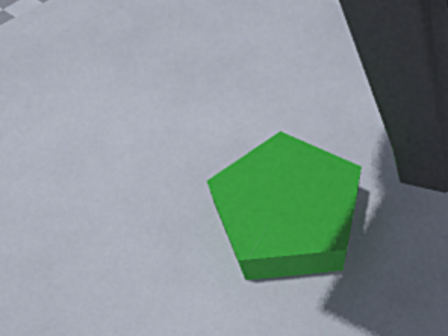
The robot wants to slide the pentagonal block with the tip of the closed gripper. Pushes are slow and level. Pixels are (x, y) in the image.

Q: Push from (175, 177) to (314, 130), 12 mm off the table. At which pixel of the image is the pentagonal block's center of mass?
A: (287, 206)

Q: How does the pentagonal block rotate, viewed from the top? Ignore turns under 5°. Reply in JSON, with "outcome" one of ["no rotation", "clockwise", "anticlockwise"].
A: {"outcome": "clockwise"}
